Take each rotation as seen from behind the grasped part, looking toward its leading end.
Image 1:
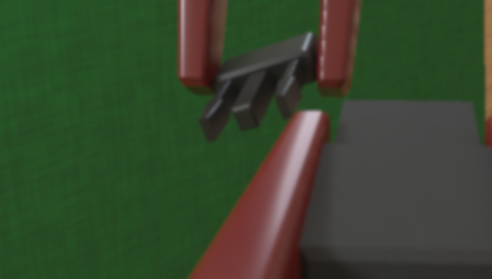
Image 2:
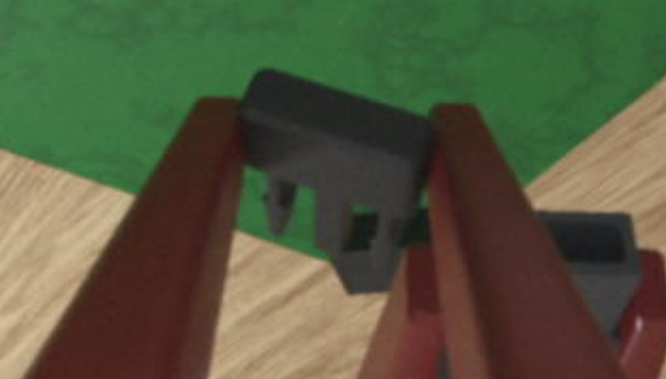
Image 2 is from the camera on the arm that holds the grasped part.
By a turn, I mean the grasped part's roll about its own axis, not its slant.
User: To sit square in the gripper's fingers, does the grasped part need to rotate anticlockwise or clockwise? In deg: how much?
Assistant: 19 deg anticlockwise
